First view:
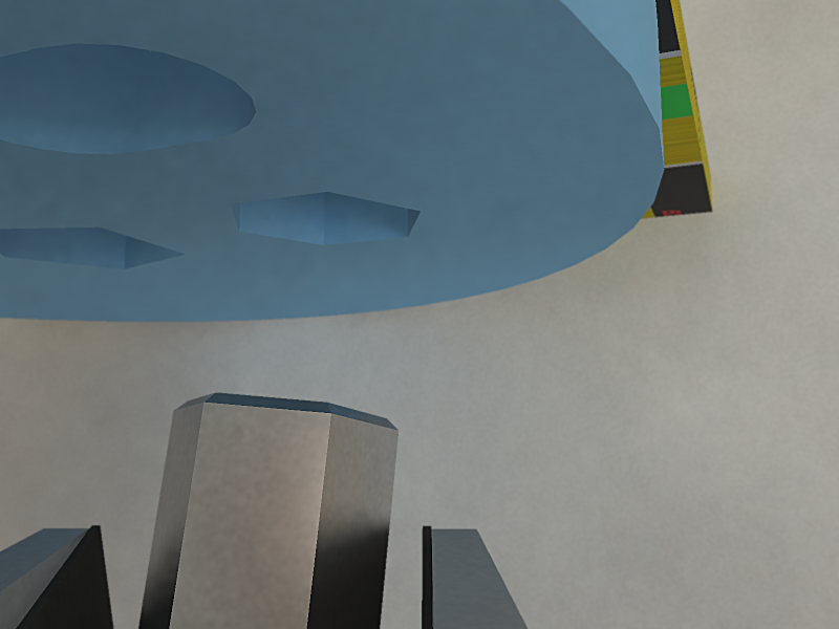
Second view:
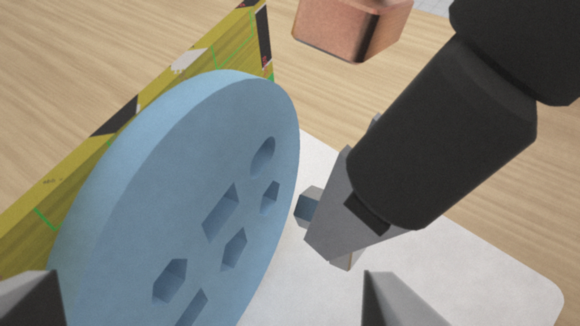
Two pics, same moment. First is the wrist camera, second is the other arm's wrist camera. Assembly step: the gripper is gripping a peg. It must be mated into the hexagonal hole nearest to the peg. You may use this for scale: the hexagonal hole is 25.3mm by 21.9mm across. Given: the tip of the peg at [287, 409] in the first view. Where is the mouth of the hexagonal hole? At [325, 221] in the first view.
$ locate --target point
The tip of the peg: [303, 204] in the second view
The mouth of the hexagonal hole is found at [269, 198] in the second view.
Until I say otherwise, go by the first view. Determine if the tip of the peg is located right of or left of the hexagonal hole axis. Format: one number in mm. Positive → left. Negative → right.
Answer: 4.0
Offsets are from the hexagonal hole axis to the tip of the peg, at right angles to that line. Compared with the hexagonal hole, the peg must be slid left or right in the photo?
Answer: Right
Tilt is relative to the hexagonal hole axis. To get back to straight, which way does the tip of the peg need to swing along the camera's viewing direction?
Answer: Toward the camera
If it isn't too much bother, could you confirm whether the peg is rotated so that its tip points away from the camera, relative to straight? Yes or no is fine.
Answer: Yes
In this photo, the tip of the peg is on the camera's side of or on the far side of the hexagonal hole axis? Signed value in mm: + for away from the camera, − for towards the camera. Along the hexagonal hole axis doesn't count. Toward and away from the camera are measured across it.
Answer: -6.9
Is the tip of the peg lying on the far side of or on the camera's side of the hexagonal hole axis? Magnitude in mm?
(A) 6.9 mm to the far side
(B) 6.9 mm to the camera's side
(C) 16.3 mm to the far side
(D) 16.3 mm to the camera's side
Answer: B
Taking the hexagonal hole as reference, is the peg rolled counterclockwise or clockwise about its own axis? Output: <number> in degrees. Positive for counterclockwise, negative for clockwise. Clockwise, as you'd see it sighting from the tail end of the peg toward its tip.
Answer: -22
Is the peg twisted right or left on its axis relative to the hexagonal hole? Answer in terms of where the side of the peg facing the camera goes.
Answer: right
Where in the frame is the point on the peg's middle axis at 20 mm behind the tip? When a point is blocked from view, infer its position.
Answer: [262, 601]
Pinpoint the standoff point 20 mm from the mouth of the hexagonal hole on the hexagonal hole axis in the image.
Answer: [322, 384]
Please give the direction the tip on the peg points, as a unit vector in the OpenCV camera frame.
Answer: [0.09, -0.97, 0.24]
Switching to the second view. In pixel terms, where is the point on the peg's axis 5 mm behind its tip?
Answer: [310, 207]
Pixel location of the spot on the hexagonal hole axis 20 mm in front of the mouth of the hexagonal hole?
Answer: [298, 210]
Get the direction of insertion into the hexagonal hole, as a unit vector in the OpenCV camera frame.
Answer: [-0.88, -0.33, 0.34]
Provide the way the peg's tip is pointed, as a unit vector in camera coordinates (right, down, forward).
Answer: [-0.84, -0.28, 0.46]
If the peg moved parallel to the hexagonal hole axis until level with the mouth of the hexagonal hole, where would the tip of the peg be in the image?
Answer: [268, 190]
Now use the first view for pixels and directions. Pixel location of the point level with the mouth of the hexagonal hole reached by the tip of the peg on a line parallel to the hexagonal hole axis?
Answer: [292, 204]
